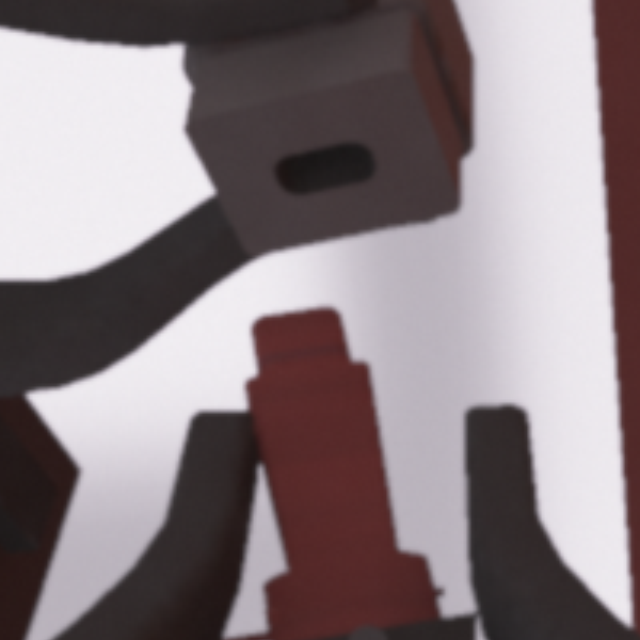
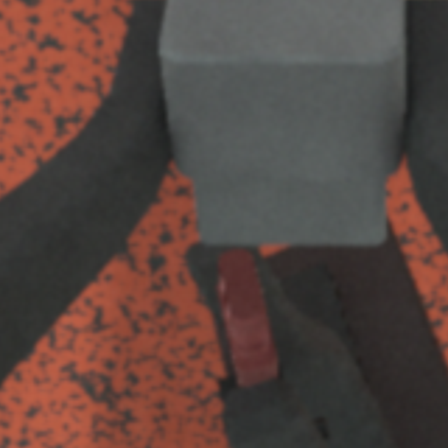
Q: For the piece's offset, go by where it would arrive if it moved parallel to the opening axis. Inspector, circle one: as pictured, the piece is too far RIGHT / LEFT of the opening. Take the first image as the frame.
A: Left
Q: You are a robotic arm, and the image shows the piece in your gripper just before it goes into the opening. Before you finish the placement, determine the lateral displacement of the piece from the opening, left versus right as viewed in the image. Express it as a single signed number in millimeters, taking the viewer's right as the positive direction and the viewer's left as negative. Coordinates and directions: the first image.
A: -1.4 mm
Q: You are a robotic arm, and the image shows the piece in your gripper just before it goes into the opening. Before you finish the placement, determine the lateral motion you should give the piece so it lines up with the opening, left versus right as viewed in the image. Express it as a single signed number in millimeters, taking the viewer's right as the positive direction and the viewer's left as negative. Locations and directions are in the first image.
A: +1.4 mm
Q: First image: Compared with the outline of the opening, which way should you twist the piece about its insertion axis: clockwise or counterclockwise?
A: Twist it counterclockwise.
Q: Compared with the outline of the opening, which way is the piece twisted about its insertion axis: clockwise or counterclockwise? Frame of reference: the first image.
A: It's twisted clockwise.
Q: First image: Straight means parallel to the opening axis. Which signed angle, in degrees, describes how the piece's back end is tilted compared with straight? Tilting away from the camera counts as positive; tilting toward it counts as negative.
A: -5°
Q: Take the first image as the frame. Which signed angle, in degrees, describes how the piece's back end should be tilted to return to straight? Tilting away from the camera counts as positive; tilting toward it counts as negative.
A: +5°
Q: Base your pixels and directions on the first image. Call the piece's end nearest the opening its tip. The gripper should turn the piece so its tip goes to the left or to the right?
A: So the tip goes to the right.
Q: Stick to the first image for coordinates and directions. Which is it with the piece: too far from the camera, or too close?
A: Too far from the camera, 7.9 mm.
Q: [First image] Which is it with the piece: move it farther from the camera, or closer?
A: Move it closer to the camera, 7.9 mm.
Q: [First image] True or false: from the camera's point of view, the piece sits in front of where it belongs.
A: False
